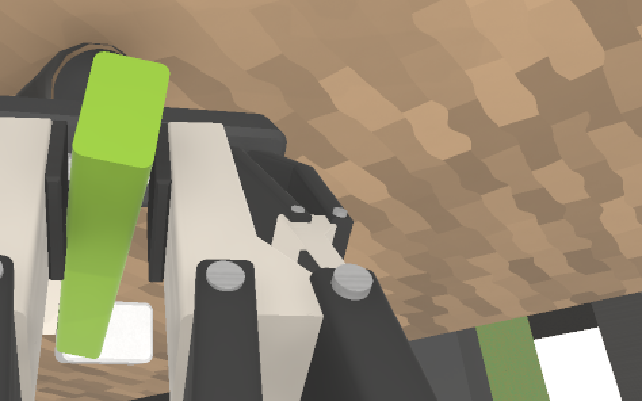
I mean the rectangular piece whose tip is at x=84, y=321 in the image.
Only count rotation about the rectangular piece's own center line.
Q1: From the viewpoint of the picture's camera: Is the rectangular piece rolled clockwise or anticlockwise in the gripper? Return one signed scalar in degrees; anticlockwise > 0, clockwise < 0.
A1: -9
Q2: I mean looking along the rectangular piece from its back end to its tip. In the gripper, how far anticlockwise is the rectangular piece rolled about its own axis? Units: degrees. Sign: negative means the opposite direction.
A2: -9
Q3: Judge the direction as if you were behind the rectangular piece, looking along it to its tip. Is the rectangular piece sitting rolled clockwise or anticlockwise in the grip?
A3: clockwise
